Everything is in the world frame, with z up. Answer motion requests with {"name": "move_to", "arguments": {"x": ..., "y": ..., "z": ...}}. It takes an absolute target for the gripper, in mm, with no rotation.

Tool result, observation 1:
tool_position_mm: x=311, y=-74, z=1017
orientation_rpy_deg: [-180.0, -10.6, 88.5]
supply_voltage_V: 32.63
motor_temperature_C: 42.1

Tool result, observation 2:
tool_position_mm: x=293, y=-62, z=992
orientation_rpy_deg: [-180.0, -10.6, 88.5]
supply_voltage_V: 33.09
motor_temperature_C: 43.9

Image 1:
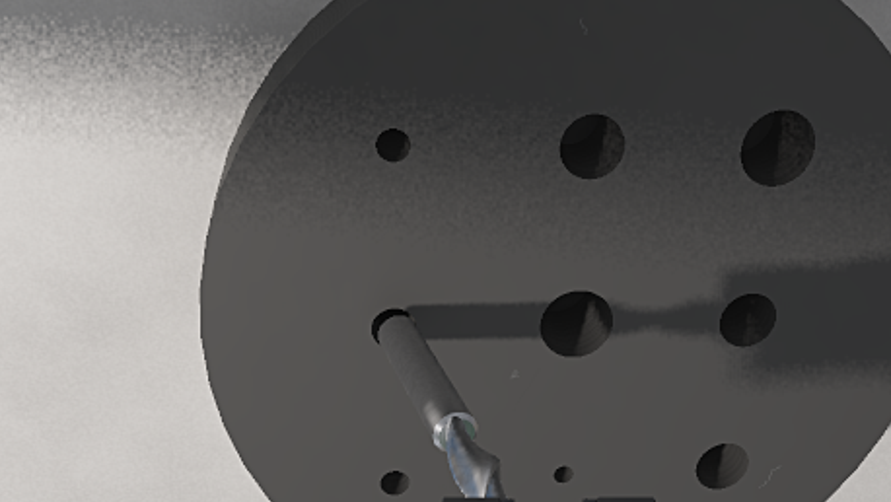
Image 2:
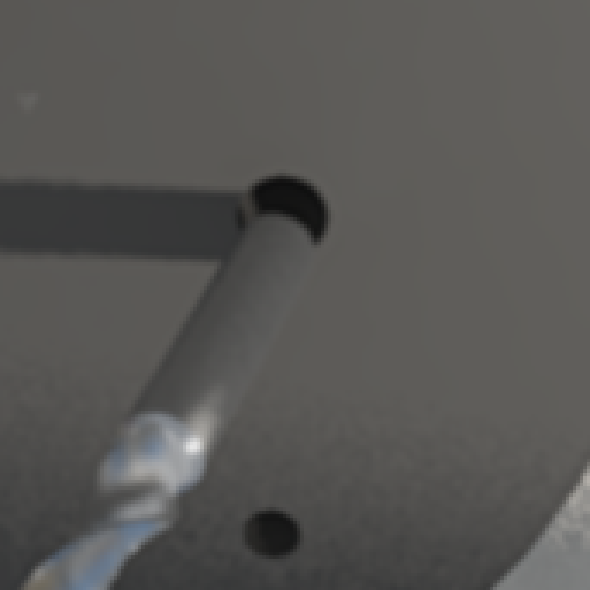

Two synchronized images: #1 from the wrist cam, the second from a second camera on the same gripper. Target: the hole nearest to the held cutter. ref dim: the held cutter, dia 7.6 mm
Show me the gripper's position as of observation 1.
x=311, y=-74, z=1017
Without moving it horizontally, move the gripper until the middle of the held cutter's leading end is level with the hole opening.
{"name": "move_to", "arguments": {"x": 293, "y": -62, "z": 988}}
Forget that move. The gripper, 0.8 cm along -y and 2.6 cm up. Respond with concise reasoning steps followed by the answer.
Now at x=293, y=-62, z=992
Move by x=0, y=-8, z=26
x: 293 + 0 = 293
y: -62 - 8 = -70
z: 992 + 26 = 1018
Answer: {"name": "move_to", "arguments": {"x": 293, "y": -70, "z": 1018}}
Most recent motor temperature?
43.9 C
